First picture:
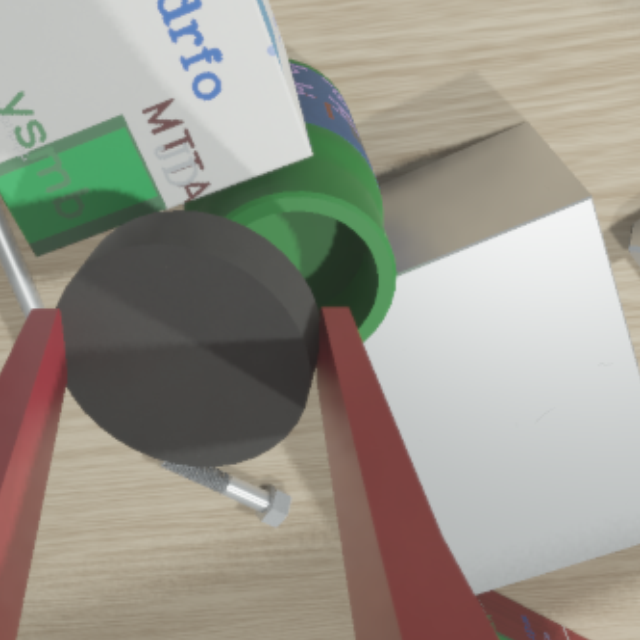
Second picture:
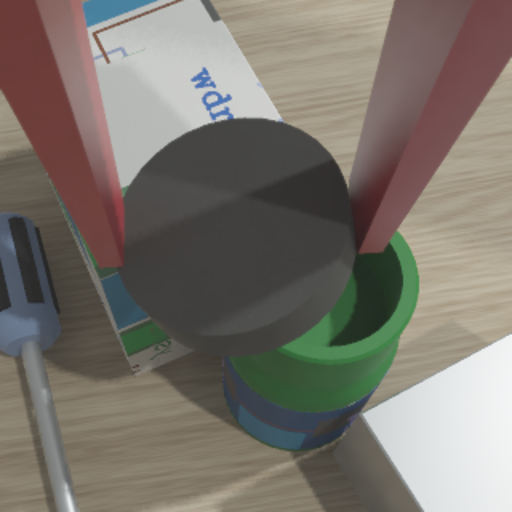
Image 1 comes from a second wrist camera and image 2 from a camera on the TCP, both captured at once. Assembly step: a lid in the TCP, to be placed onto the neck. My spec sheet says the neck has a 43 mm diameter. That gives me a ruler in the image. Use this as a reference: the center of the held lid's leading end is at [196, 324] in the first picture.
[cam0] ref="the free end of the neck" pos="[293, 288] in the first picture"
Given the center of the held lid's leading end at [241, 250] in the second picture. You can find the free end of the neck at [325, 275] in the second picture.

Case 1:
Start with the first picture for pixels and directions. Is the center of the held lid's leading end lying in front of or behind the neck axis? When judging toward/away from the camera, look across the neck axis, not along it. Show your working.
The first picture: leading end at [196, 324], neck at [293, 288]
The second picture: leading end at [241, 250], neck at [325, 275]
Let g be the gap along the axis, d the offset away from the first picture's camera, and s the offset to the right in the first picture
s ≈ -19.7 mm
In the first picture it looks 3.9 mm out along the axis: 0.52 g + 0.85 d + 0.09 s = 3.9
In the second picture it looks 0.4 mm out along the axis: 0.45 g - 0.81 d + 0.38 s = 0.4
Solving: g = 14.1 mm, d = -1.9 mm
So: In front

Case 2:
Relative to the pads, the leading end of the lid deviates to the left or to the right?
Right

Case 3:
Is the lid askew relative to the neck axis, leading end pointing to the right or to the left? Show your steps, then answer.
Leading end at [196, 324]
10 mm back along its center line: [182, 353]
If it were straight, that would be at [196, 354]
The difference has a component of 13.5 px to the left
At about 5.44 px/mm, that's 13.5 / 5.44 = 2.5 mm
Its tail end leans asin(2.5 / 10) = 14° that way, so its leading end points to the right
So: Right
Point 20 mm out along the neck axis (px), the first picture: [302, 343]
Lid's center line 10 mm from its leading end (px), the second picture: [229, 229]
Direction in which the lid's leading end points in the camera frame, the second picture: [0.31, 0.33, 0.89]
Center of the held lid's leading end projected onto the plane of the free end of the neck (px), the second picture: [239, 278]
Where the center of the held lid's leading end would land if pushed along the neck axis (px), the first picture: [197, 287]
